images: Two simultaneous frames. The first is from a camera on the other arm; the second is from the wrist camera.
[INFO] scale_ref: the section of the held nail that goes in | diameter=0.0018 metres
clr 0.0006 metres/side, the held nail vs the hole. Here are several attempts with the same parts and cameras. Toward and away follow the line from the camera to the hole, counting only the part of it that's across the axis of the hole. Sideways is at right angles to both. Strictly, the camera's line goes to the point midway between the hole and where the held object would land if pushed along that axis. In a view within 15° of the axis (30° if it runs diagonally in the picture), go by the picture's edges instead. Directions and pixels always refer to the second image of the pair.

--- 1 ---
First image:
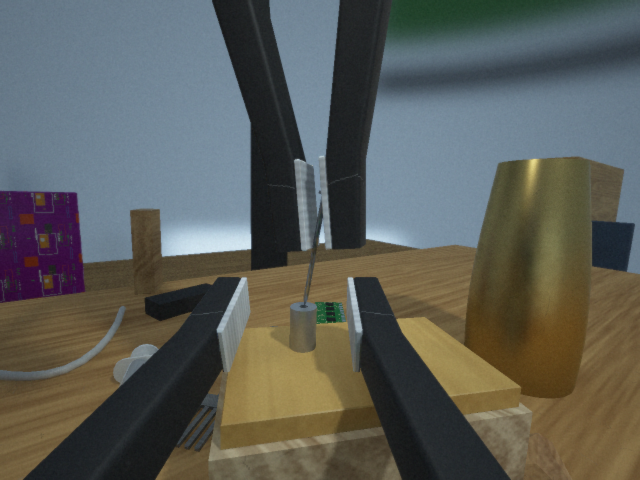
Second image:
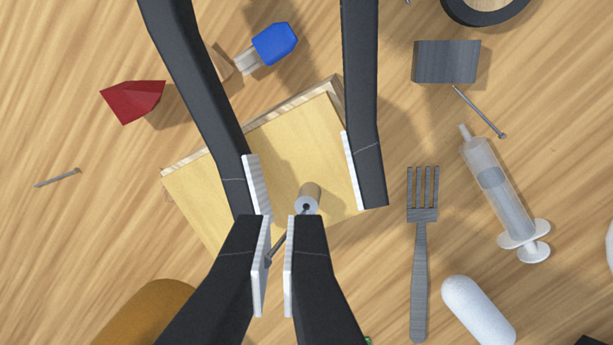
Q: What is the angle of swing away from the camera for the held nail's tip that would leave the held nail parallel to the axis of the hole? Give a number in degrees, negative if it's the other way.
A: -1

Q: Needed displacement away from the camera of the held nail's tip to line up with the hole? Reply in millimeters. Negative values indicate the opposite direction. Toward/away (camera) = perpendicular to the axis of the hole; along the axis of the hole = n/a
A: -1.0

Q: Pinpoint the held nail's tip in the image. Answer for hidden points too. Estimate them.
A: (306, 209)

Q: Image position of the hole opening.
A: (306, 206)

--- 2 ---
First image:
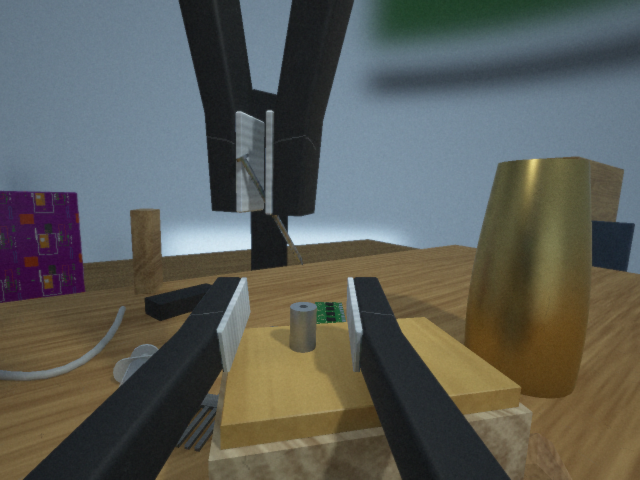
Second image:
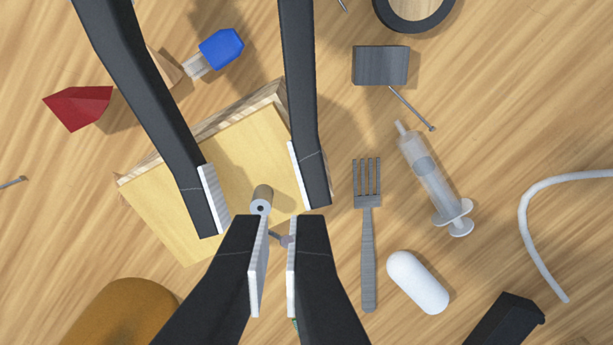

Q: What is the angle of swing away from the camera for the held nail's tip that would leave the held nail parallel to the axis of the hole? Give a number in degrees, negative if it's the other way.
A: -29

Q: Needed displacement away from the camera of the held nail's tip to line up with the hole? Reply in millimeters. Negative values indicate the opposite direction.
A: 0.9

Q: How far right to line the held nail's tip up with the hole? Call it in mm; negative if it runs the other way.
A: -0.1

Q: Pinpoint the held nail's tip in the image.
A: (256, 225)

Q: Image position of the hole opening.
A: (260, 208)

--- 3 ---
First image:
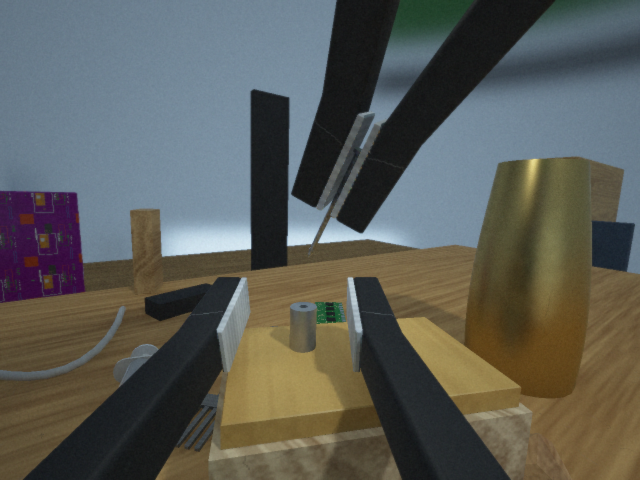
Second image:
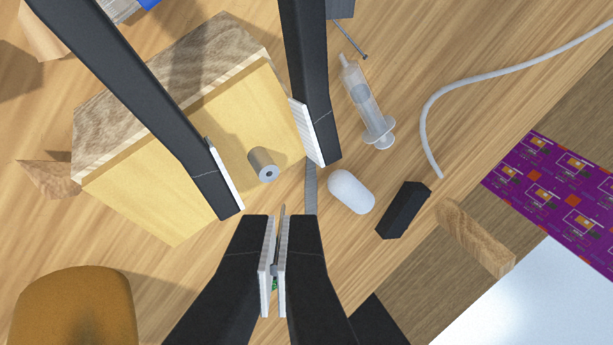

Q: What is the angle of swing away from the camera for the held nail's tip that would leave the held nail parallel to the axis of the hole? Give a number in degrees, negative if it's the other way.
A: -27

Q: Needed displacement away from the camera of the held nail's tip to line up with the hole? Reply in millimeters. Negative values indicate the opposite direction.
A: -1.0

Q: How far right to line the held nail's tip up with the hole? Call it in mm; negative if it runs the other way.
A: 1.4

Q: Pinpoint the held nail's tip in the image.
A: (283, 203)

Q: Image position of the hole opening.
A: (269, 173)

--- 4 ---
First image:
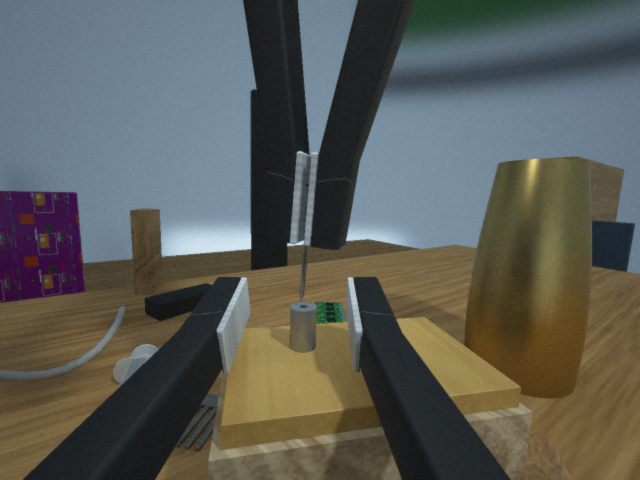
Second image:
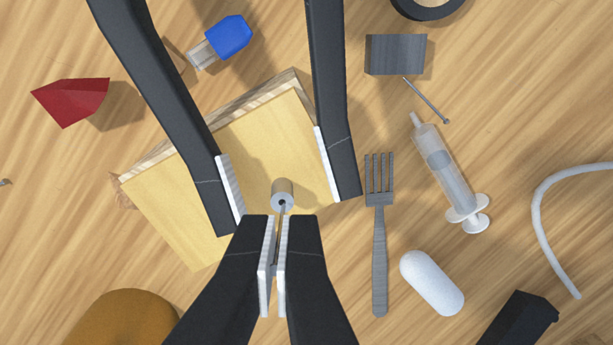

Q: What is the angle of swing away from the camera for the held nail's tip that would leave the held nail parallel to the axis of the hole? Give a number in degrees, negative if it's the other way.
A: 1

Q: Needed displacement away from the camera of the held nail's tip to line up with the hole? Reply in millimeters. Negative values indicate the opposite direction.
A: 0.7

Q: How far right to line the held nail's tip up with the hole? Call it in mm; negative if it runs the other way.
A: -0.7

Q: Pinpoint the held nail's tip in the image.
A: (283, 203)

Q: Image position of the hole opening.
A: (282, 202)

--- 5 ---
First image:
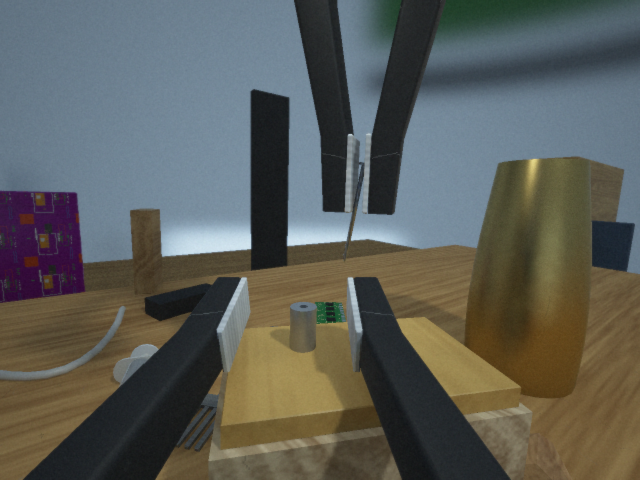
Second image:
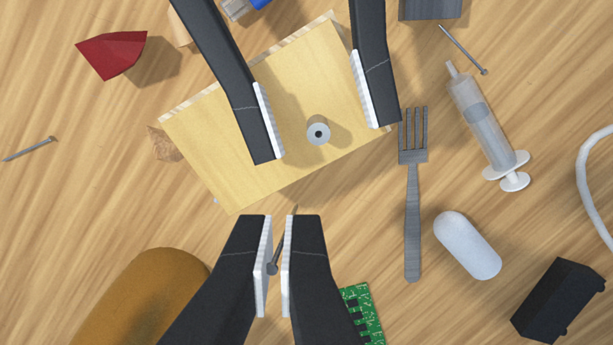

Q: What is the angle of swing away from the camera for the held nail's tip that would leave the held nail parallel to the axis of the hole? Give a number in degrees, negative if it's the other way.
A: 0

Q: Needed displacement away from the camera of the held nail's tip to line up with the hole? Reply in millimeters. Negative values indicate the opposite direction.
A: -25.5

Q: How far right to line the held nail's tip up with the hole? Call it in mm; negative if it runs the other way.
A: 8.9

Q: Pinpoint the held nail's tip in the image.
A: (297, 203)

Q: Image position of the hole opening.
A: (318, 134)

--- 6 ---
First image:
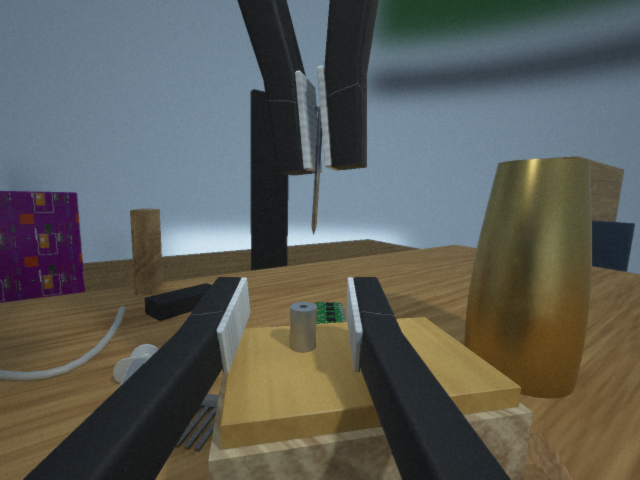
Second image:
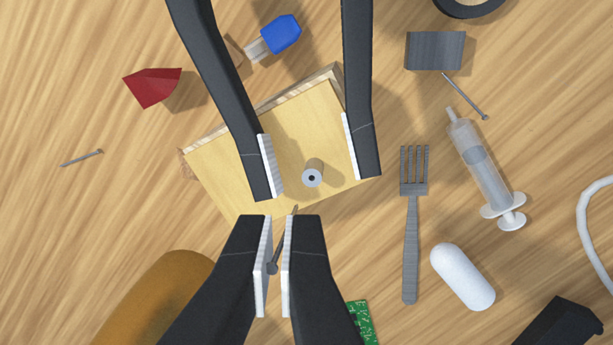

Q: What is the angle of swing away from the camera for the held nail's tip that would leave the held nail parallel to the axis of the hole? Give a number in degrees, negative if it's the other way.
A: 0

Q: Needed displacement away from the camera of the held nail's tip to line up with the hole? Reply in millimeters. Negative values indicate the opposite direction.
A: -0.8

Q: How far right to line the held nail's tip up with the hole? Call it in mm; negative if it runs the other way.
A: 2.9

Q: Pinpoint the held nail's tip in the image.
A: (297, 204)

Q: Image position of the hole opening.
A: (311, 178)
